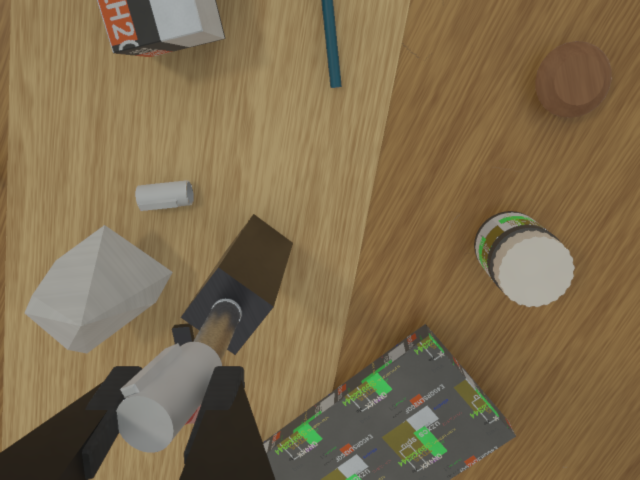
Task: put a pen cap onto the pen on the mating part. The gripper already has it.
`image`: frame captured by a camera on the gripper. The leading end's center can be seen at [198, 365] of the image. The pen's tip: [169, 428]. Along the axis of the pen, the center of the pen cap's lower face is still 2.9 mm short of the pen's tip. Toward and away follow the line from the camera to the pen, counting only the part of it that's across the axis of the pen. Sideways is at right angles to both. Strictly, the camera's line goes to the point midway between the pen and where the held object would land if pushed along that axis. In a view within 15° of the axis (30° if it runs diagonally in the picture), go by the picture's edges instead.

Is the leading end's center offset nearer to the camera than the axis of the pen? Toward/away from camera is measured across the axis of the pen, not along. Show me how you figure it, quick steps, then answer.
Leading end at [198, 365], pen at [169, 428]
Gap along the axis ≈ 2.9 mm
Pushed straight on, it lands at [200, 360]
Its miss has a component of 75.2 px nearer to the camera
Scale that way ≈ 2.93 px/mm
Offset = 75.2 / 2.93 = 25.7 mm
=> Yes
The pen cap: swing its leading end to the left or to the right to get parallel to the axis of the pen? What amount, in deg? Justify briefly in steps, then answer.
Leading end at [198, 365]
30 mm back along its center line: [145, 423]
If it were straight, that would be at [167, 426]
The difference has a component of 21.4 px to the left
At about 4.22 px/mm, that's 21.4 / 4.22 = 5.1 mm
Its tail end leans asin(5.1 / 30) = 10° that way, so its leading end points to the right
=> 10 degrees left
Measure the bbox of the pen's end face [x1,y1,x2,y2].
[163, 423, 174, 434]
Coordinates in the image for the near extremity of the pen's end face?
[171, 424]
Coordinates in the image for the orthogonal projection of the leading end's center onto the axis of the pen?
[166, 434]
